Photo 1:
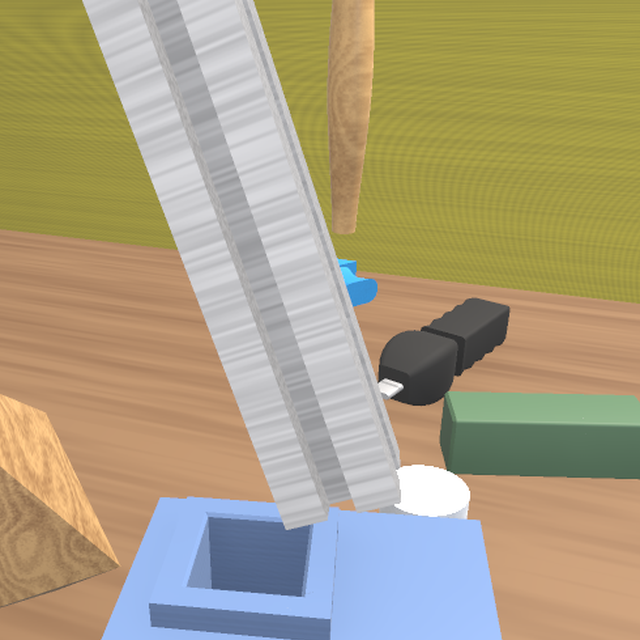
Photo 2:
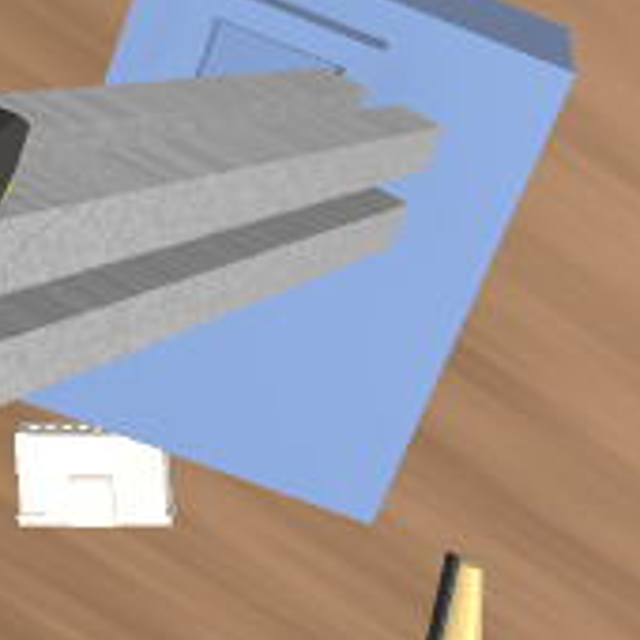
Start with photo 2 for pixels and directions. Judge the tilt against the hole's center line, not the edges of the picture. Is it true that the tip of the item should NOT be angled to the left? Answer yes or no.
no
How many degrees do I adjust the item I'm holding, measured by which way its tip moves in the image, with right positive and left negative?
-19.7°
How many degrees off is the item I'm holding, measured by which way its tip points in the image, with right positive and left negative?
19.7°
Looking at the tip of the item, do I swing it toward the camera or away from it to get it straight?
Toward
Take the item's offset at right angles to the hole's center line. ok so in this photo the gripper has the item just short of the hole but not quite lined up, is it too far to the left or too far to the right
too far to the right
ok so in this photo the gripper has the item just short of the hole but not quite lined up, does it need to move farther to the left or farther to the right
farther to the left
